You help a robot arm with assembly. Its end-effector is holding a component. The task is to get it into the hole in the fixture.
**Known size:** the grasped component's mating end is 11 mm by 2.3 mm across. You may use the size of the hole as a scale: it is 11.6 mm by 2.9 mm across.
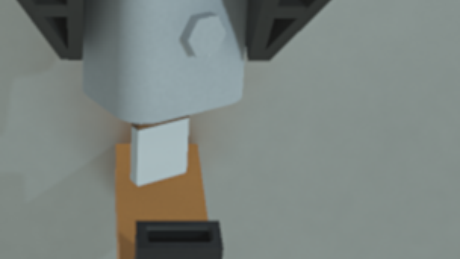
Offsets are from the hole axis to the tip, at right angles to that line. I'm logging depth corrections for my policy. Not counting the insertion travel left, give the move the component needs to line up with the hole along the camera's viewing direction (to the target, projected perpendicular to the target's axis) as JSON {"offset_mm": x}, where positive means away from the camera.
{"offset_mm": -4.4}

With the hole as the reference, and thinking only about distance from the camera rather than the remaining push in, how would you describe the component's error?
Further from the camera than the target

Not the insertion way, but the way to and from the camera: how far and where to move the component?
4.4 mm closer to the camera

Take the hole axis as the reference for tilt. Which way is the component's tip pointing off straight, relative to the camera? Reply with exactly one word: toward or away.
toward

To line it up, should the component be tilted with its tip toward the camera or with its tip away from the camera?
Tilt it 14° with its tip away from the camera.

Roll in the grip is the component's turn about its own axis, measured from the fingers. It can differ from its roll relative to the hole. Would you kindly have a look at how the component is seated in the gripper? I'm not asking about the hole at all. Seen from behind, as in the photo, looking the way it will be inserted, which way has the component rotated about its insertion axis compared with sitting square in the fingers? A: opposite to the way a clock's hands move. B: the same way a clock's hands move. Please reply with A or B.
A

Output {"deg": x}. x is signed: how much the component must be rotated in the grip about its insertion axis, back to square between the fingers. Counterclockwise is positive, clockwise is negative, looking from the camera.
{"deg": -30}

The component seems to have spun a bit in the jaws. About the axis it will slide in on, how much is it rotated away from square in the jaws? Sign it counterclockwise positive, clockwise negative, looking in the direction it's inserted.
30°

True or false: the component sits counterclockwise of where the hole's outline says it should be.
True.

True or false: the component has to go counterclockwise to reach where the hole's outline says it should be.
False.

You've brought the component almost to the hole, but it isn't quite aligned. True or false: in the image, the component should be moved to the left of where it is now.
False

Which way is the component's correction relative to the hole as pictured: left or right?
Right
